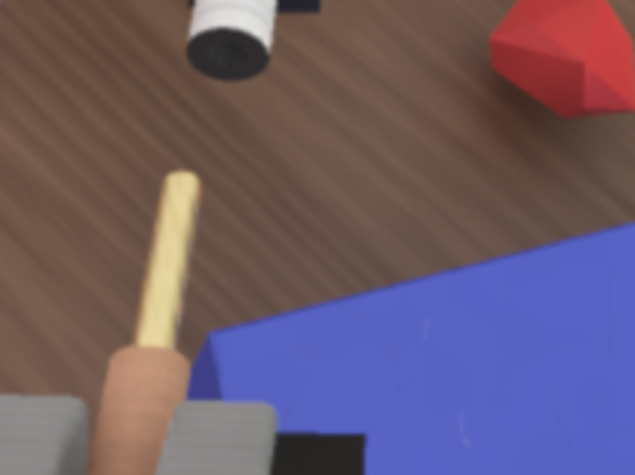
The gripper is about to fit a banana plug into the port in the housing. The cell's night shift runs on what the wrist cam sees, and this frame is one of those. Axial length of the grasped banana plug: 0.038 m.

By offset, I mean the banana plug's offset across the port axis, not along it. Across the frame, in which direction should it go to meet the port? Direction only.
right
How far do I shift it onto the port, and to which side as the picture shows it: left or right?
2 mm to the right
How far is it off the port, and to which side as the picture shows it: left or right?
2 mm to the left
